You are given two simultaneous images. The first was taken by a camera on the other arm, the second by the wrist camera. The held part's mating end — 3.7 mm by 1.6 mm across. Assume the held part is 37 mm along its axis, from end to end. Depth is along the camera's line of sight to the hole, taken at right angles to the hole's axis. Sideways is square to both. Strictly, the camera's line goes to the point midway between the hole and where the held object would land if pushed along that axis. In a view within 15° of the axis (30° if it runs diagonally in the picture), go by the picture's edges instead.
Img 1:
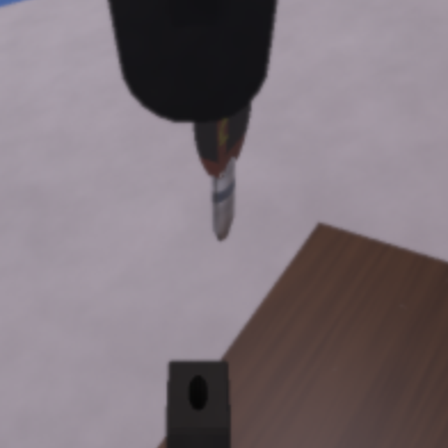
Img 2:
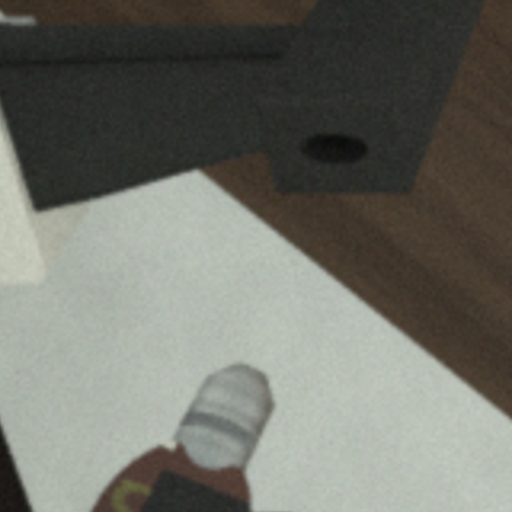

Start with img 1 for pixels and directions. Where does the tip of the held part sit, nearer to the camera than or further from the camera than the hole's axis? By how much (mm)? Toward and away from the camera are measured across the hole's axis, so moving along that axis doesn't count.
0 mm
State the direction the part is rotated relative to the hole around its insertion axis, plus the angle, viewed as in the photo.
clockwise, 29°
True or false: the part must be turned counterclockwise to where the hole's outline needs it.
True
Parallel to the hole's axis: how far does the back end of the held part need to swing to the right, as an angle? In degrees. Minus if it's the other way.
1
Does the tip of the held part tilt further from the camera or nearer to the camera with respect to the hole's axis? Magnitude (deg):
1° further
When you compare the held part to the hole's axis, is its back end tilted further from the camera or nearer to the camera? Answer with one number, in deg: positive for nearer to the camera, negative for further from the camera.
1
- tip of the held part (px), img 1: (223, 235)
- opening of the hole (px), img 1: (198, 392)
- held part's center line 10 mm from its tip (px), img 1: (223, 146)
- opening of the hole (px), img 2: (333, 149)
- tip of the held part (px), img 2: (250, 372)
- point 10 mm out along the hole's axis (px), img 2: (294, 229)
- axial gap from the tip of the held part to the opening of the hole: 21 mm
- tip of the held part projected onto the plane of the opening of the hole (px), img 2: (338, 182)
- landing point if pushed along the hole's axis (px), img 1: (220, 393)
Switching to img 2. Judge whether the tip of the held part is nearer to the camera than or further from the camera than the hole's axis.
further
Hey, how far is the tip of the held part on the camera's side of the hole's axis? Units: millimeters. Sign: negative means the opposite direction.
-2
